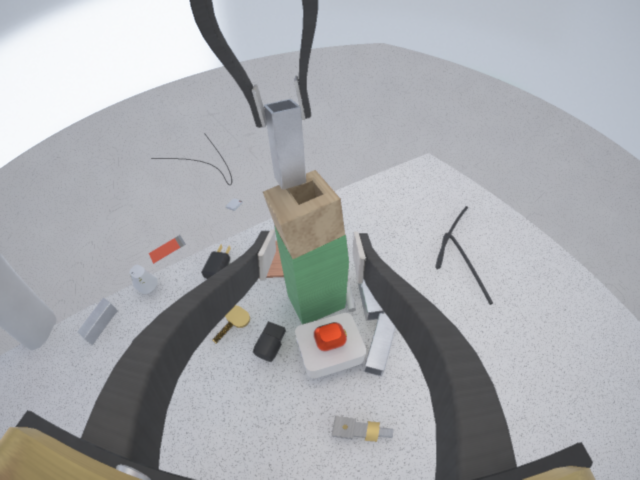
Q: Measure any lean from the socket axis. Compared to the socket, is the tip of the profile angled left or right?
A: Left.
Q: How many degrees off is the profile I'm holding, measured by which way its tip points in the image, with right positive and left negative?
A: -7°
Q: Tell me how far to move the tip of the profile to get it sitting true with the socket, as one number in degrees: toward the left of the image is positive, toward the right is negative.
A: -7°
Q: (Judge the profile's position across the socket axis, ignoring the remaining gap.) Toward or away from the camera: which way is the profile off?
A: Away from the camera
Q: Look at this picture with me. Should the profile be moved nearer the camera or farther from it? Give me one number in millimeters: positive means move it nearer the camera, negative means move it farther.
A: +11.2 mm
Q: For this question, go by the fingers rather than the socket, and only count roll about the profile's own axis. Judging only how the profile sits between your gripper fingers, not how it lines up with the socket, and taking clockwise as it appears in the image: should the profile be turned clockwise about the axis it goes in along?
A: Yes
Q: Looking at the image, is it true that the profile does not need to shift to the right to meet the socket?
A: No
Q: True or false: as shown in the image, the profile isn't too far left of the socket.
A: False
